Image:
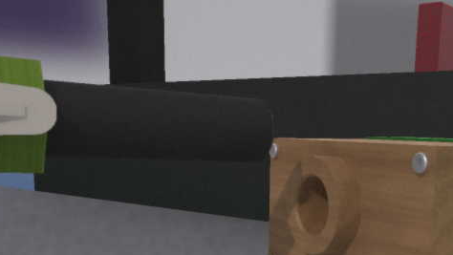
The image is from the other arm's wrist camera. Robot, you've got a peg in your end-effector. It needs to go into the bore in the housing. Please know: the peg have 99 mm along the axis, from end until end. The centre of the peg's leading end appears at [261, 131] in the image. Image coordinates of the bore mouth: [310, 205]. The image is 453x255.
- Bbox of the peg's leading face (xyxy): [249, 105, 274, 157]
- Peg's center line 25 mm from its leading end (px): [197, 127]
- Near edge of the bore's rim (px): [326, 207]
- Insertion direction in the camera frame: [0.88, -0.08, 0.48]
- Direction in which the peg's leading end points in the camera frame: [0.86, -0.06, 0.51]
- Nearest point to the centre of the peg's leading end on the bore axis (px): [263, 208]
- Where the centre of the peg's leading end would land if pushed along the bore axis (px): [310, 132]
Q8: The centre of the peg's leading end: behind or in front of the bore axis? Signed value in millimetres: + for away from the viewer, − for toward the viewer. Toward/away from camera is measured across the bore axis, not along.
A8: 0.0
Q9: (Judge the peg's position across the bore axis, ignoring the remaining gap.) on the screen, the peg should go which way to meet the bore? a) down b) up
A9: a
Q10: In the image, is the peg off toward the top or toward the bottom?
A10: Top
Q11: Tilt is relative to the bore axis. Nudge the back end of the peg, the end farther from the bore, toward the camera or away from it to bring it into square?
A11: Away from it
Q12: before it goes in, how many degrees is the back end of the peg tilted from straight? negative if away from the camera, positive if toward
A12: +2.0°
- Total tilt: 2.7°
